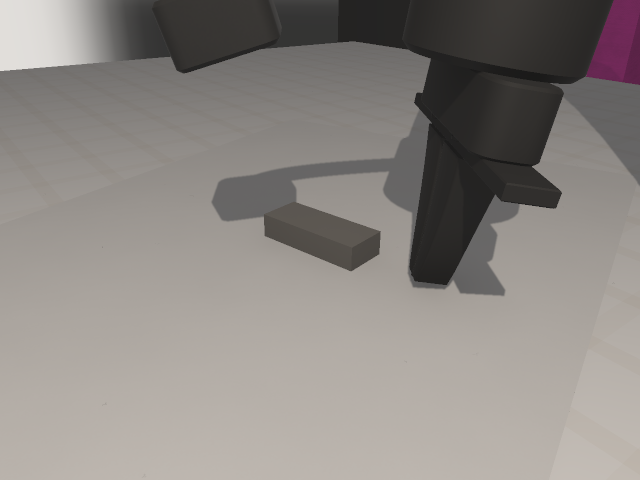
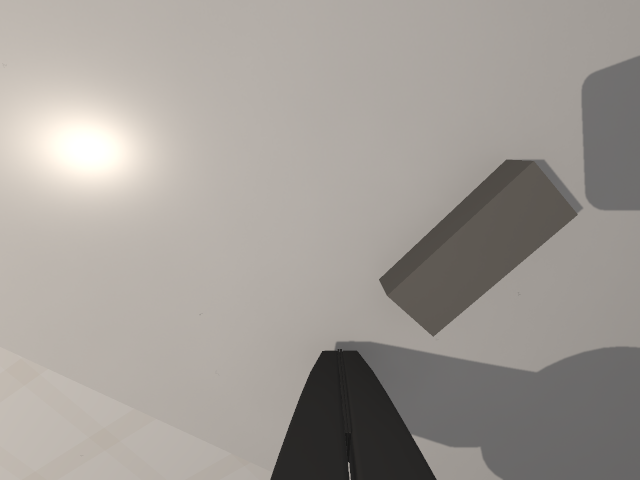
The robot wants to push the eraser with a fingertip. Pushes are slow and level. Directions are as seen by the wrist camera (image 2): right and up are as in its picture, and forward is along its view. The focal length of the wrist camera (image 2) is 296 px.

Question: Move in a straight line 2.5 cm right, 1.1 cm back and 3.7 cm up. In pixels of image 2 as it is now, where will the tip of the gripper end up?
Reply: [410, 271]

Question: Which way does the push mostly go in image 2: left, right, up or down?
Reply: up

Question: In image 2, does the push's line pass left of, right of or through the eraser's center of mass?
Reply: Left of it

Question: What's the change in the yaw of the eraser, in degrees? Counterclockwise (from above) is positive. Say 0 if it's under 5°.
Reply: -9
